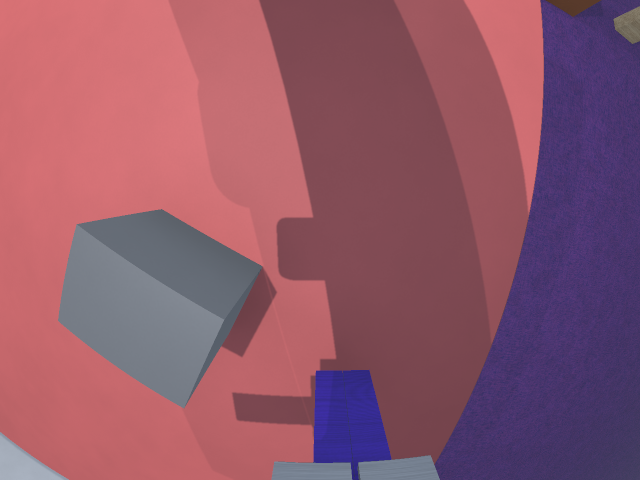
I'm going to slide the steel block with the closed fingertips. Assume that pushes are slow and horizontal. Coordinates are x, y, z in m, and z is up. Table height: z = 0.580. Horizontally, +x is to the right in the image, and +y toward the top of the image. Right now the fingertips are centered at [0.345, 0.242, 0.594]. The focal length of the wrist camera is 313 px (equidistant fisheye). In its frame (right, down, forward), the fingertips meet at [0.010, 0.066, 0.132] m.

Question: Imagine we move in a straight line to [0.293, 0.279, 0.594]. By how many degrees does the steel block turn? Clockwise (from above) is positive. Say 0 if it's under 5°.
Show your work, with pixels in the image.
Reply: The push goes from [341, 385] to [221, 309].
In the image, it goes mostly left.
The center of mass is at [166, 292]. Projected to the push's height, it's at [181, 281].
The push's line passes through the center of mass.
Pushing left, through the center of mass, slides it with almost no turn.
Answer: 0

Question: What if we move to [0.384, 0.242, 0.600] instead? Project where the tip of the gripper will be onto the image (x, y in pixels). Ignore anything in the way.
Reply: [427, 386]

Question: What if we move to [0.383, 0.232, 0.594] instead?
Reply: [418, 397]
